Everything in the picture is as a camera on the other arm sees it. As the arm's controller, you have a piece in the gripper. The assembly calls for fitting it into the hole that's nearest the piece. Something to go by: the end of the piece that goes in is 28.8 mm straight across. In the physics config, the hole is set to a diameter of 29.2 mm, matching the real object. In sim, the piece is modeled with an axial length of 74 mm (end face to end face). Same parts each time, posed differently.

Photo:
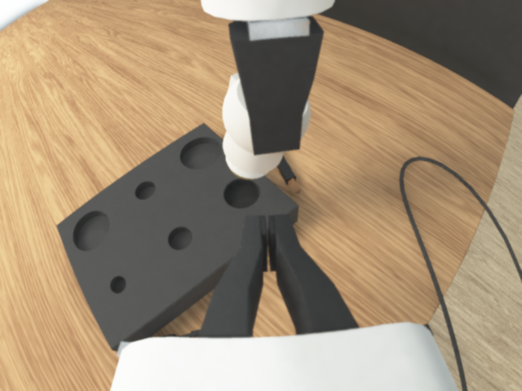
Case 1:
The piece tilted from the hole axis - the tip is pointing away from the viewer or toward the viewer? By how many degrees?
13° away
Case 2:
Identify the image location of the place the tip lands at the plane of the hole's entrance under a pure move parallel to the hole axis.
x=251, y=191
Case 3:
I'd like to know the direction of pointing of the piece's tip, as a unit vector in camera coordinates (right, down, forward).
[-0.22, 0.39, 0.89]
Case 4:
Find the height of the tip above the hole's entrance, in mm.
36.3

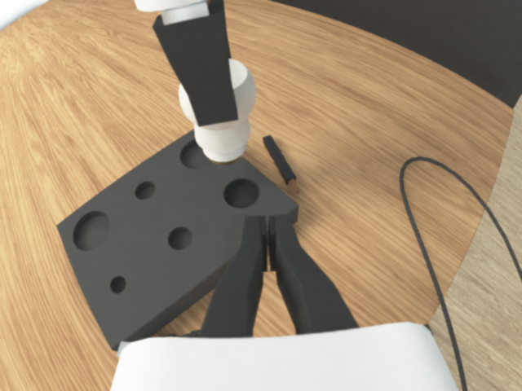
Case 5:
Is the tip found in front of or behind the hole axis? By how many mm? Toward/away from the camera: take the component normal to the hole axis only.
20.3 mm behind
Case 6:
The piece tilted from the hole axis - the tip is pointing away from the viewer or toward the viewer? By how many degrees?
3° away
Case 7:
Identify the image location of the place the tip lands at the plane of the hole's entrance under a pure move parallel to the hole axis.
x=231, y=175
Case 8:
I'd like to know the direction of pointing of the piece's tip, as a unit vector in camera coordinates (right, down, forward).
[0.00, 0.52, 0.85]
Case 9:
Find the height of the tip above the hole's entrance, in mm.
30.7

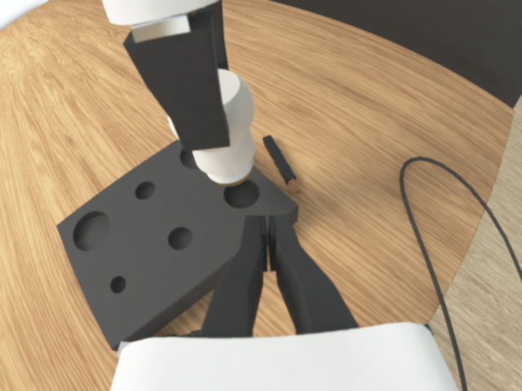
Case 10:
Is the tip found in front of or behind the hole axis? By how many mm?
5.2 mm in front
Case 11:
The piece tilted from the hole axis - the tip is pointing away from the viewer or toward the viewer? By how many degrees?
1° away
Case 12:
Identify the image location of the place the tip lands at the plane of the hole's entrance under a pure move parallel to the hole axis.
x=238, y=198
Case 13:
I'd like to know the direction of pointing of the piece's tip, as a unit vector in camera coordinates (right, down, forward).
[0.13, 0.52, 0.84]
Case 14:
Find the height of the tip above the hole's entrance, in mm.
37.1

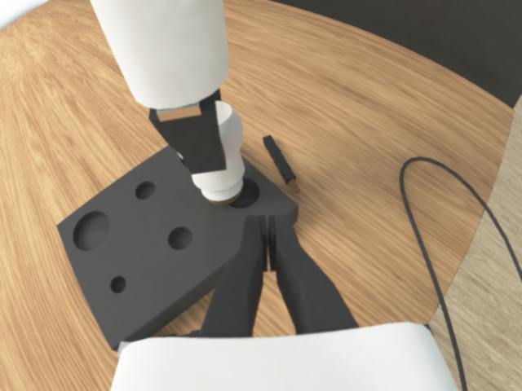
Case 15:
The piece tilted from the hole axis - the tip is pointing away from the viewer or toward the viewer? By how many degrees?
10° toward
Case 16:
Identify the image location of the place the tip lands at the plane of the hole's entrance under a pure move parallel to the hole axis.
x=224, y=195
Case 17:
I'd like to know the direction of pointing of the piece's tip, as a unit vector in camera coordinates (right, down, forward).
[0.11, 0.68, 0.72]
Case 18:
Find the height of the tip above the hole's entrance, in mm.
4.3

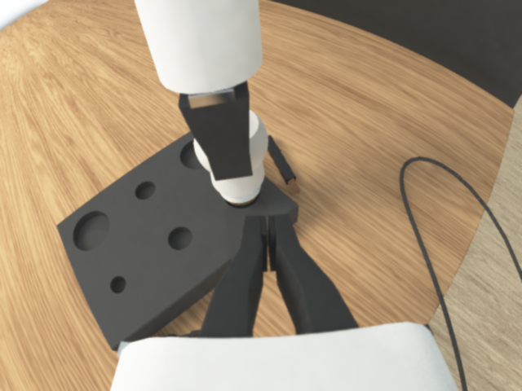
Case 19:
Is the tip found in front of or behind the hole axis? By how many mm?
0.0 mm
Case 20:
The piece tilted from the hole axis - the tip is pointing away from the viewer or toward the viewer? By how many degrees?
0°
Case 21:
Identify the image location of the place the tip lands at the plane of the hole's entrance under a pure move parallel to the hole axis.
x=241, y=192
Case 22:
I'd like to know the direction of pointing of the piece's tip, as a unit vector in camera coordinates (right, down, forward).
[0.06, 0.55, 0.83]
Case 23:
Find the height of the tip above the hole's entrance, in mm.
2.0

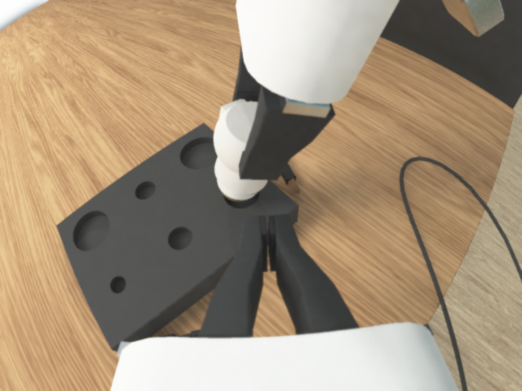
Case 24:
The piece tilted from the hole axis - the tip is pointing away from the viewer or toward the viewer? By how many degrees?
6° away
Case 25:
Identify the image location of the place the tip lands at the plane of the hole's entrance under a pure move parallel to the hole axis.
x=238, y=193
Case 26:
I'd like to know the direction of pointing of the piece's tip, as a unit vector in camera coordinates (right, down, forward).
[-0.23, 0.50, 0.83]
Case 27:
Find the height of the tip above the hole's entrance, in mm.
8.9

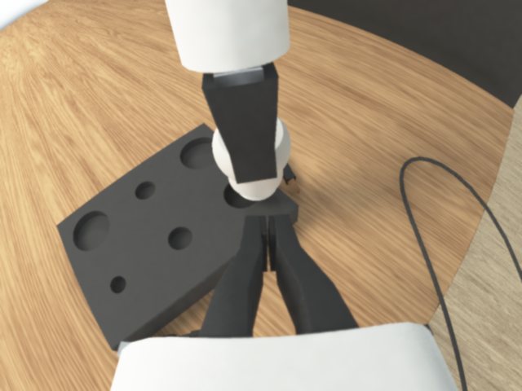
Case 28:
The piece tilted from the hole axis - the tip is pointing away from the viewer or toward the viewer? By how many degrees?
10° away
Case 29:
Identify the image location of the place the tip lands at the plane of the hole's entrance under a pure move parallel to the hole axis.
x=257, y=190
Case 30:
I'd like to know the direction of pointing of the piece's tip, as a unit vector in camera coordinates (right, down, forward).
[0.04, 0.39, 0.92]
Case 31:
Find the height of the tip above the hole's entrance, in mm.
7.4

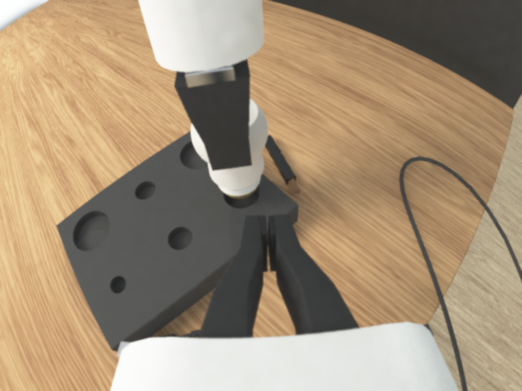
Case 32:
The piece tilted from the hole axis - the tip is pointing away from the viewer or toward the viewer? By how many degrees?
0°
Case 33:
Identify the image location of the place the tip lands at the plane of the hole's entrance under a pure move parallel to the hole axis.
x=241, y=192
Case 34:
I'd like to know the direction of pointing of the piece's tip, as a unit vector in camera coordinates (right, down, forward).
[0.06, 0.55, 0.83]
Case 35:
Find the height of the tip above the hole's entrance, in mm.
11.9
